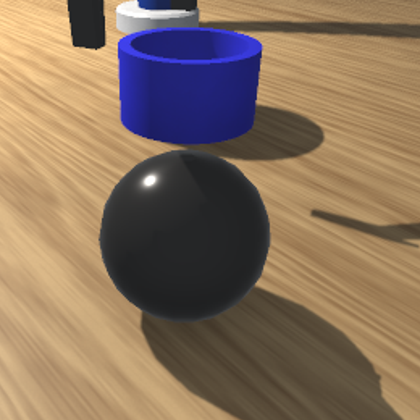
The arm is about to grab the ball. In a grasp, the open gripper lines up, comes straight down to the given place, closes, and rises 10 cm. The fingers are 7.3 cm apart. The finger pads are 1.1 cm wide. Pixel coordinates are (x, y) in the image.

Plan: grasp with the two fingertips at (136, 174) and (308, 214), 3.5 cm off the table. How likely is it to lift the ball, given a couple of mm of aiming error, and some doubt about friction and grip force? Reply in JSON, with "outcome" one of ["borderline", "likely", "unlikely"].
{"outcome": "unlikely"}
